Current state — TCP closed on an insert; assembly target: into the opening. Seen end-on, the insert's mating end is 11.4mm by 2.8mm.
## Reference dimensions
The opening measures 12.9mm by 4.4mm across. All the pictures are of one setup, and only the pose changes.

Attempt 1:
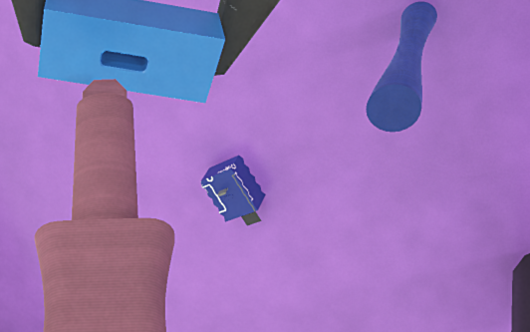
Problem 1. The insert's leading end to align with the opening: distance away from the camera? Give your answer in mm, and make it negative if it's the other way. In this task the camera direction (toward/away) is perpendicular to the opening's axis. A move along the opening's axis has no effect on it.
0.6
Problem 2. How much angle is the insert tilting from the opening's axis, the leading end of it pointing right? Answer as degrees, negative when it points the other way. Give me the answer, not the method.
-1.1
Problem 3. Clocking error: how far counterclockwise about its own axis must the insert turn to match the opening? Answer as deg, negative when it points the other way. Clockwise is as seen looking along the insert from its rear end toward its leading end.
-12.0

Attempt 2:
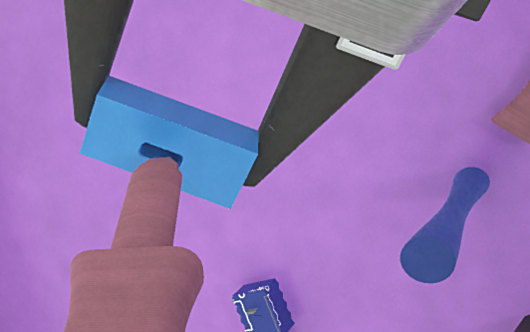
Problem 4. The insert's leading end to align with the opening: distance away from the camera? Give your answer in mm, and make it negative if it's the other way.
1.6
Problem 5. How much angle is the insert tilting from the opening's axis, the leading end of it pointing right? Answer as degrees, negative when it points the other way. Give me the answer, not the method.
-2.4
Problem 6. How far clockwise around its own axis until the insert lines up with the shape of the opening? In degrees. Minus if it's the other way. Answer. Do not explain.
25.8
